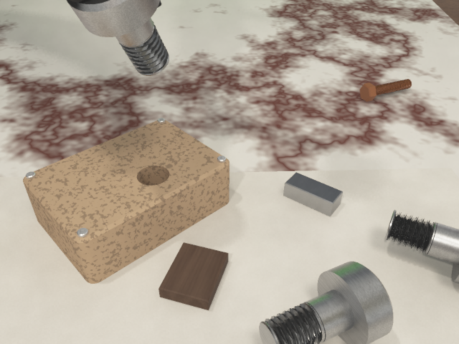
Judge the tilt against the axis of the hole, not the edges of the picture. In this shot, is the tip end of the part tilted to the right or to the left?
It's tilted to the right.

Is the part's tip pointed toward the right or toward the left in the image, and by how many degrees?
Toward the right, 17°

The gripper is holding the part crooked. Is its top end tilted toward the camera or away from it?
toward

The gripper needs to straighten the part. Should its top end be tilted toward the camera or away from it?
away

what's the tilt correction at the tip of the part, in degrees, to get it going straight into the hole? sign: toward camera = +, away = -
+25°

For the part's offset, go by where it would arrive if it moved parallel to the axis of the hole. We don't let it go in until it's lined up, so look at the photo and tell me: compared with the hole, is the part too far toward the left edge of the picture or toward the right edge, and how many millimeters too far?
Toward the right edge, 7.4 mm

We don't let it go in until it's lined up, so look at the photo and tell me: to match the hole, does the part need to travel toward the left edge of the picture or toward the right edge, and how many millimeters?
Toward the left edge, 7.4 mm

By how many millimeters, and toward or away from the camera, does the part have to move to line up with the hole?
6.7 mm toward the camera.
